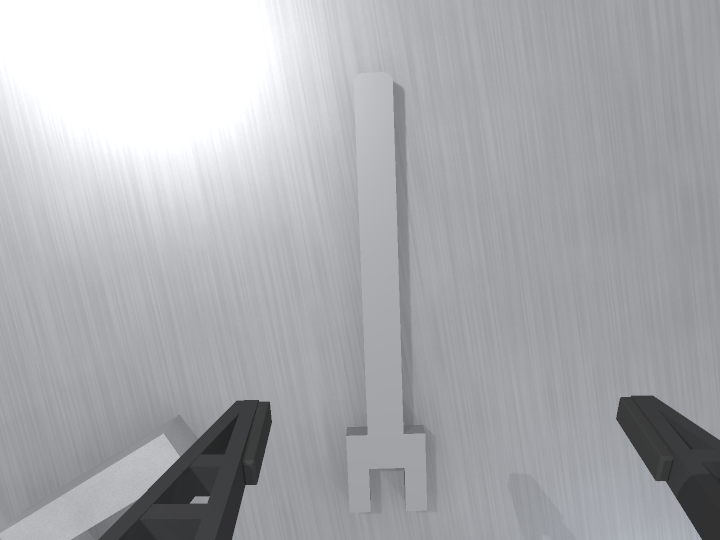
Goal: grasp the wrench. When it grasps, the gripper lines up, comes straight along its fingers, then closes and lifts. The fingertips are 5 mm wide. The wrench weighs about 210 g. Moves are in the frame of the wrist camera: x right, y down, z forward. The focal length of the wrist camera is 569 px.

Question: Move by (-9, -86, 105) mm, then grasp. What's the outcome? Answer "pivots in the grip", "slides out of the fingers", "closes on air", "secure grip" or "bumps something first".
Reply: closes on air

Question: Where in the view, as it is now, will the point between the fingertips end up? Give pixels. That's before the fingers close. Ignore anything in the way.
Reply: (378, 113)

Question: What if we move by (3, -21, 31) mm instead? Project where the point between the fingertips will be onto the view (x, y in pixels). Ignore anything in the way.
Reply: (435, 293)

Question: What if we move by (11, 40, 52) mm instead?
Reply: (456, 504)

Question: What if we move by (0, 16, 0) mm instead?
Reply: (443, 493)

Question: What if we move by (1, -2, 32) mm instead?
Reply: (430, 370)

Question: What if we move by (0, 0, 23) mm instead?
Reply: (429, 385)

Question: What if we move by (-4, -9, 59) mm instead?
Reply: (401, 331)

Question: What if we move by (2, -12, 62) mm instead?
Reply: (419, 320)
